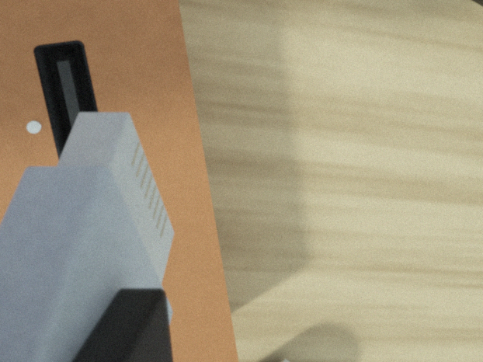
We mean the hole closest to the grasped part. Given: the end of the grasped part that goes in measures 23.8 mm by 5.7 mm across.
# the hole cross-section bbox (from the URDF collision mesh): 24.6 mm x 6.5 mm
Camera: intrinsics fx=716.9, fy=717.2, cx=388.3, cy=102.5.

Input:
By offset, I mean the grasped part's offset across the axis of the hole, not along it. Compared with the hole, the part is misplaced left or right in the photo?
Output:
Right
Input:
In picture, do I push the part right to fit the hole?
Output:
No
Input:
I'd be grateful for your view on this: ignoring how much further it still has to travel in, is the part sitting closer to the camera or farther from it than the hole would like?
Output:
closer
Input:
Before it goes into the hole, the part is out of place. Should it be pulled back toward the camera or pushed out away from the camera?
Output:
Pushed out
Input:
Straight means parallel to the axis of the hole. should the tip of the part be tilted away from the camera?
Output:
yes
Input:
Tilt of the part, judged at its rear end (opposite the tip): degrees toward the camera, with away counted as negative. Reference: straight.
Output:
-34°
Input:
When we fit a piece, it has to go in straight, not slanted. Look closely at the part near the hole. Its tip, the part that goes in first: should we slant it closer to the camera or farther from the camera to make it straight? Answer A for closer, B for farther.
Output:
B
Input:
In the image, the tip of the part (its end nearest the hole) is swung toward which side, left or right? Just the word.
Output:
right
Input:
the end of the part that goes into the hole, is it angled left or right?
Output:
right
